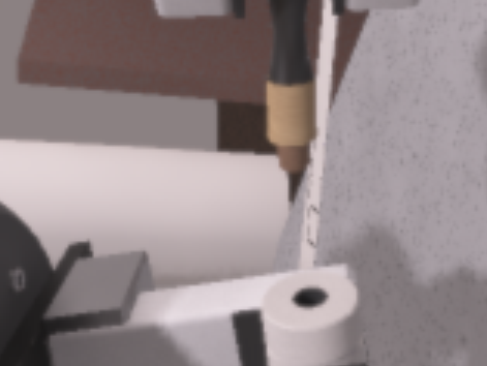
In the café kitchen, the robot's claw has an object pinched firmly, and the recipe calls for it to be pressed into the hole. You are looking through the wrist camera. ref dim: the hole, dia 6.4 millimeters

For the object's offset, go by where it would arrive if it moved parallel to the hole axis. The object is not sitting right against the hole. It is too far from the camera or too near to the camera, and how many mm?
Too far from the camera, by 3.5 mm.
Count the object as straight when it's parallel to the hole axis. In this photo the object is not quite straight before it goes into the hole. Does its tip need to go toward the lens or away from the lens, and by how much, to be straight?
Toward the lens, 4°
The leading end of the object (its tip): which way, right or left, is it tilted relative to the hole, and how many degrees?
Left, 4°
